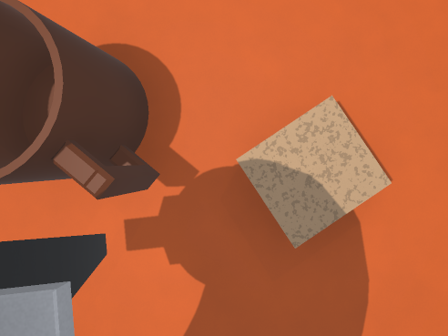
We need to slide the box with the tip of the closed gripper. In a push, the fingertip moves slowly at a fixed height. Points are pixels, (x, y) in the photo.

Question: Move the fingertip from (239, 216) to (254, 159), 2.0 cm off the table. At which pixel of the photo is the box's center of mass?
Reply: (312, 170)

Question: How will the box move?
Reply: It slides, and turns clockwise by about 20° (seen from above).
